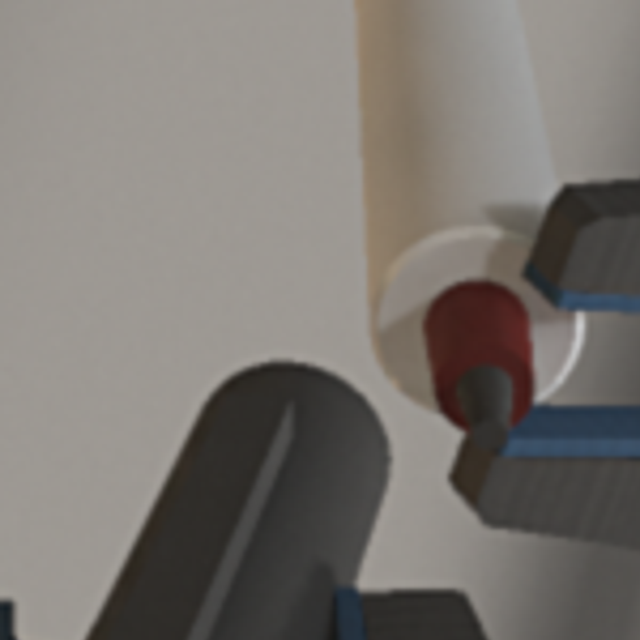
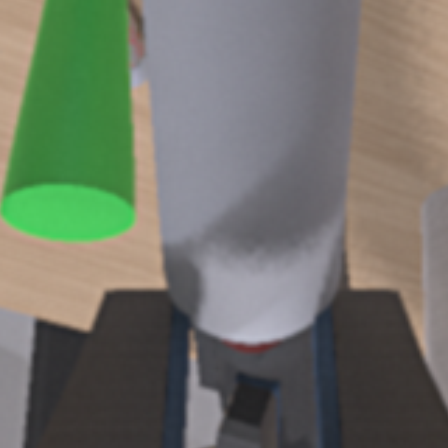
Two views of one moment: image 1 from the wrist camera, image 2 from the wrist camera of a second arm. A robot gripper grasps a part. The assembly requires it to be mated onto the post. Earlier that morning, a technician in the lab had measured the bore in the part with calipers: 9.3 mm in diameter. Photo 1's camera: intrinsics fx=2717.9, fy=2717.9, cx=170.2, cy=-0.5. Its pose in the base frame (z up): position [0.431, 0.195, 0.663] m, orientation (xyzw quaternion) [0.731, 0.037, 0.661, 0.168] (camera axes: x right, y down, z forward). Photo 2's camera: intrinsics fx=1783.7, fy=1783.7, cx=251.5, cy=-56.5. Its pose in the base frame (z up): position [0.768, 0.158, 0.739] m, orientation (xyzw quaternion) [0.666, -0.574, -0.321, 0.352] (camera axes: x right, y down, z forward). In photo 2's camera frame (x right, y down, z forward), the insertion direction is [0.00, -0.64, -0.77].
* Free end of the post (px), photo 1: (490, 435)
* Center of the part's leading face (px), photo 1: (292, 451)
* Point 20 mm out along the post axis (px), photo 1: (511, 594)
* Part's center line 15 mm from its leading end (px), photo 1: (247, 561)
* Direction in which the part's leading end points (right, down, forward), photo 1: [0.22, -0.28, 0.93]
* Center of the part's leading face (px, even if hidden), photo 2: (270, 261)
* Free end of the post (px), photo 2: (252, 350)
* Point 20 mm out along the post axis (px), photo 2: (252, 440)
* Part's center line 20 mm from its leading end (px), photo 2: (270, 321)
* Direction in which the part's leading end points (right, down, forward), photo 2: [-0.01, -0.49, -0.87]
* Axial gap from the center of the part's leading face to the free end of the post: 6.4 mm
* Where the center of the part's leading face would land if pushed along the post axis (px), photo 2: (271, 229)
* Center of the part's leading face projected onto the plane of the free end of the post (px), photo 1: (293, 405)
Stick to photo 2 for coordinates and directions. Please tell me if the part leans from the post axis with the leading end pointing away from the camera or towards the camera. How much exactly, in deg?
10 degrees towards
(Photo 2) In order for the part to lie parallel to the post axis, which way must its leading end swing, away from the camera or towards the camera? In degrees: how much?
10 degrees away
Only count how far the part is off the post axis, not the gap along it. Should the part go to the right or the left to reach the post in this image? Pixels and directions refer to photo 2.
The left
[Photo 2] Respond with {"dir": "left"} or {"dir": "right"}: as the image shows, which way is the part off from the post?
{"dir": "right"}
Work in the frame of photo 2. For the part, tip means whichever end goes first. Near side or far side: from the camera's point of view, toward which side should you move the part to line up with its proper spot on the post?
Near side
